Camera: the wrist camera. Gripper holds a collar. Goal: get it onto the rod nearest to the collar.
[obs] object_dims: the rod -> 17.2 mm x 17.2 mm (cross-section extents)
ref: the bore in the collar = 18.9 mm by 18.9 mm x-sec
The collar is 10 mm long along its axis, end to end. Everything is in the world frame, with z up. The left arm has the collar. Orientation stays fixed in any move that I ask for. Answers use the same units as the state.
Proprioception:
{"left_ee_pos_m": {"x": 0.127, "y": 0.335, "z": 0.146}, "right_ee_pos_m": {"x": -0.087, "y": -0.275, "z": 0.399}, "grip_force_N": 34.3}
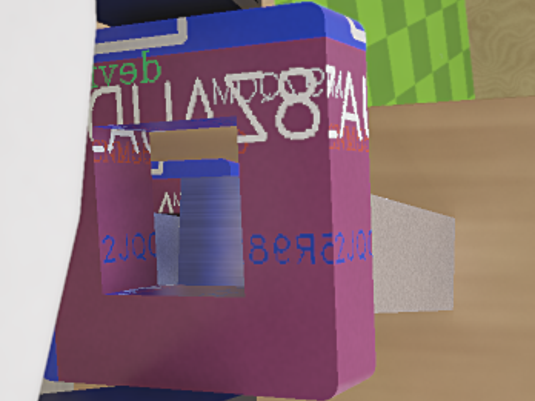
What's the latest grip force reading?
34.3 N
